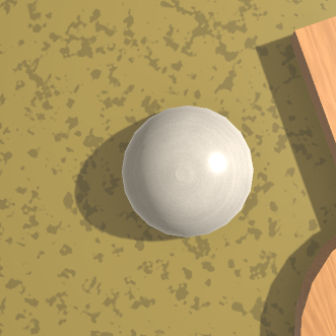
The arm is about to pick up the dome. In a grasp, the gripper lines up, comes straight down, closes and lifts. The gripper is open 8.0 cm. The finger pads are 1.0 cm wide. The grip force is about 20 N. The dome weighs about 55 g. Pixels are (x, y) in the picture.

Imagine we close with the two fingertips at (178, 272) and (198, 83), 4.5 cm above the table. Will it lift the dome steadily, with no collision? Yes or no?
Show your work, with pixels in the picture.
Way in: clear.
Between the pads: nothing. They close 1.0 cm short of it.
Answer: No
